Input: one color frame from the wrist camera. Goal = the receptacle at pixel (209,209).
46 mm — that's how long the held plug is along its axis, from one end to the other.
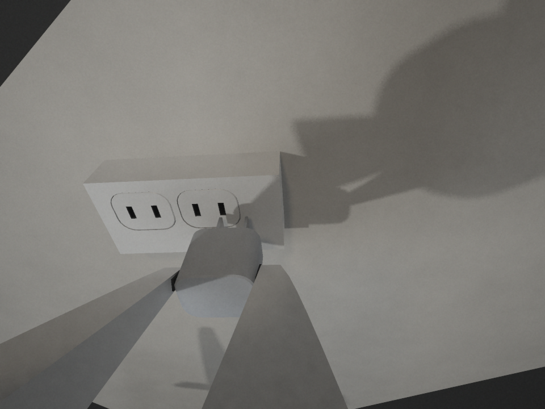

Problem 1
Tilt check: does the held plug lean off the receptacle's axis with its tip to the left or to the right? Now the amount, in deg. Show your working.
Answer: Tip at (234, 221)
30 mm back along its center line: (224, 266)
If it were straight, that would be at (225, 268)
The difference has a component of 1.6 px to the left
At about 2.42 px/mm, that's 1.6 / 2.42 = 0.7 mm
Its back end leans asin(0.7 / 30) = 1° that way, so its tip points to the right
Answer: 1° right

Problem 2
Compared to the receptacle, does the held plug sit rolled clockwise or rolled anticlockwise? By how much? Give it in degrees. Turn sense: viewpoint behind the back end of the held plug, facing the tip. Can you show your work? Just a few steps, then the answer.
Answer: Across its tip, its midline runs from (220, 222) to (248, 221)
Matched to the receptacle, that would run from (220, 222) to (248, 221)
So it's rolled about 0°
Answer: 0°

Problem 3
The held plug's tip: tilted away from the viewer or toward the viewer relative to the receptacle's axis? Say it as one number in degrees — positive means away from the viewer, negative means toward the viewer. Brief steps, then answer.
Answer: If it were straight, the held plug would be seen about 41° from end-on
It's seen about 39° from end-on
Its back end leans 41 - 39 = 2° toward the viewer, so its tip points away from the viewer
Answer: 2

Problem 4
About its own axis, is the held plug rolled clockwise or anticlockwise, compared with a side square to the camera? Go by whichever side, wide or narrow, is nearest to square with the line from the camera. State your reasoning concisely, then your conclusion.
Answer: Across its tip, its midline runs from (220, 222) to (248, 221)
Square to the camera, that would run from (220, 218) to (248, 224)
So it's rolled about 18° anticlockwise
Answer: Anticlockwise
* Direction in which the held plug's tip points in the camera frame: [0.04, -0.59, 0.81]

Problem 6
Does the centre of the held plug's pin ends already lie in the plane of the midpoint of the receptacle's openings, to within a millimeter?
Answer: No
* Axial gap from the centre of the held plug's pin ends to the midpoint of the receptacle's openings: 3.4 mm
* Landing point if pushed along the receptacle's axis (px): (235, 217)
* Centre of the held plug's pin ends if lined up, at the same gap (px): (207, 214)
